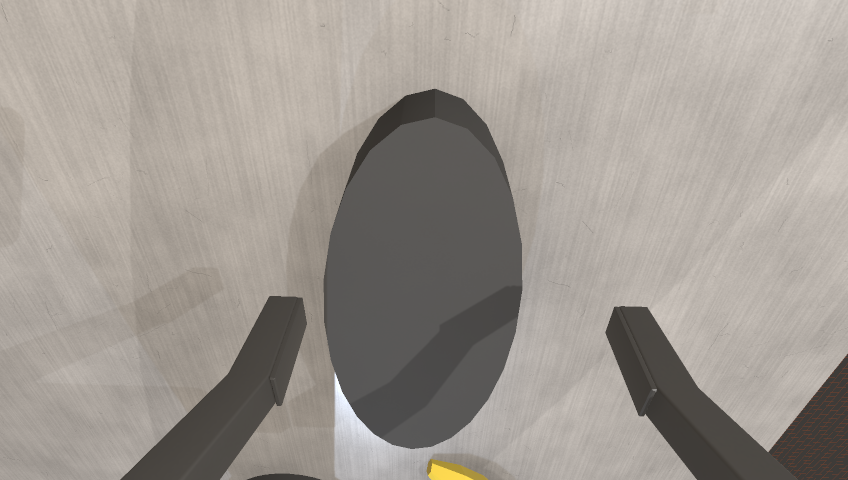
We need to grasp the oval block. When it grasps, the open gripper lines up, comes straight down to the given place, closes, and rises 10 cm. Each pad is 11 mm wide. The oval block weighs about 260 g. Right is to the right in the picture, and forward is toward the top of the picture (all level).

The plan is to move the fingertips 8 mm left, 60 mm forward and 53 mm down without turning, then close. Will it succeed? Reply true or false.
false

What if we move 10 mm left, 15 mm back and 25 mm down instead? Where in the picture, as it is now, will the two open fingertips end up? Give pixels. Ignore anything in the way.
[299, 291] and [549, 298]

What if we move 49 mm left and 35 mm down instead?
[191, 240] and [442, 247]

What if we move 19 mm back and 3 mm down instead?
[315, 346] and [592, 354]

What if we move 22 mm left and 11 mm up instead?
[218, 337] and [543, 346]

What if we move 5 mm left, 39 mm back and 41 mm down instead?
[329, 310] and [545, 316]

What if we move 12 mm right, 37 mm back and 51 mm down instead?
[371, 290] and [580, 296]
